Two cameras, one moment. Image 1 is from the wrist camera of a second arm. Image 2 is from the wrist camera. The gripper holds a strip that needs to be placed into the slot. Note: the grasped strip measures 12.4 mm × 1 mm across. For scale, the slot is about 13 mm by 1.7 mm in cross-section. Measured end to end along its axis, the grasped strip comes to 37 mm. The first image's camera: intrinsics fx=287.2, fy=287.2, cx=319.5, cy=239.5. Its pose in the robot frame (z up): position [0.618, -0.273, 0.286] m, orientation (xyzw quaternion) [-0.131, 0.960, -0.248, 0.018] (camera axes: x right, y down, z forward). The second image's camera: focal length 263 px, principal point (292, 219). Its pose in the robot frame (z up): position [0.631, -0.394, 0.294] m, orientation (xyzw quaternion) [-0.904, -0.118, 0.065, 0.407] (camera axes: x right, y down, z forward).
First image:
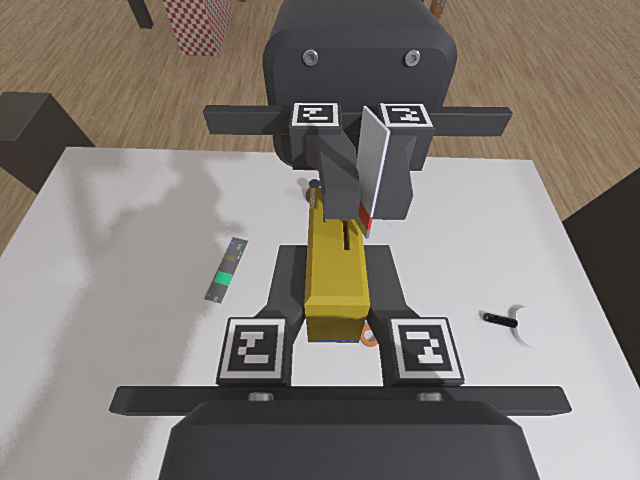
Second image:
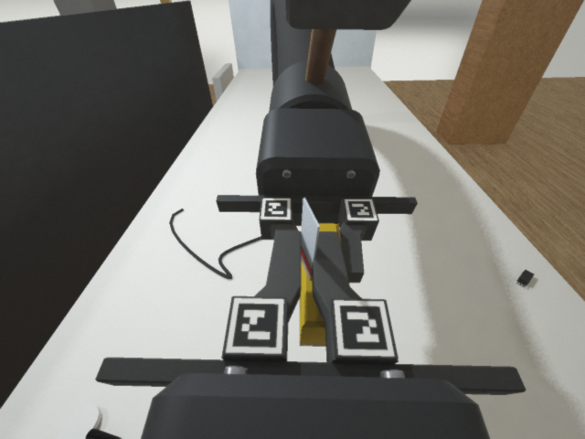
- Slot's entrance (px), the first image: (345, 234)
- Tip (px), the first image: (359, 225)
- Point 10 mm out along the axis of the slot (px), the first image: (348, 212)
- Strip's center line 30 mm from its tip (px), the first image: (371, 144)
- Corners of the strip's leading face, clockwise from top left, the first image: (350, 212), (352, 212), (368, 238), (365, 239)
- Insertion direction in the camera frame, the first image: [0.00, 0.63, 0.78]
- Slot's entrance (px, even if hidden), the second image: (315, 266)
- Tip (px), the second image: (305, 267)
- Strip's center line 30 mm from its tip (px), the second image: (309, 225)
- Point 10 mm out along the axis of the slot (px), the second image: (317, 254)
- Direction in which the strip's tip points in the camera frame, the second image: [-0.01, 0.62, 0.79]
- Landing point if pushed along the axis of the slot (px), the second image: (305, 270)
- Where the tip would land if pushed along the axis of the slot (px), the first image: (358, 229)
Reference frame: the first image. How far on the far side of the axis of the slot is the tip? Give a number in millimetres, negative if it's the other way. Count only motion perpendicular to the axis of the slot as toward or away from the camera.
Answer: 2.7
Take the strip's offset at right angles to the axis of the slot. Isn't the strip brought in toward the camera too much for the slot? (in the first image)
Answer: No
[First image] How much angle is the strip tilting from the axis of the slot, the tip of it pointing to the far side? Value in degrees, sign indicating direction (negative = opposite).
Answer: 0.0
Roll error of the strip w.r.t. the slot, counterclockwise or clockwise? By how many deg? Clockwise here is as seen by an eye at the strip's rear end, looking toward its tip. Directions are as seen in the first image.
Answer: Counterclockwise, 20.5°
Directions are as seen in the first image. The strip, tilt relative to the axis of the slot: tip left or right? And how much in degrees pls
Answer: 0.0°
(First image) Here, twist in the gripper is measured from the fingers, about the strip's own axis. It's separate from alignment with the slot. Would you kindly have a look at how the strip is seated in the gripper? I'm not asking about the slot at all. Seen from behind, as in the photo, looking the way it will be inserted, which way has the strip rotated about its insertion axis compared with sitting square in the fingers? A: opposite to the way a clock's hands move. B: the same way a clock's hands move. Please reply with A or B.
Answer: A
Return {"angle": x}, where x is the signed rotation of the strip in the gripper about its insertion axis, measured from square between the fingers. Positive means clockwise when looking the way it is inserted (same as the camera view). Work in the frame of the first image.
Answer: {"angle": -20.5}
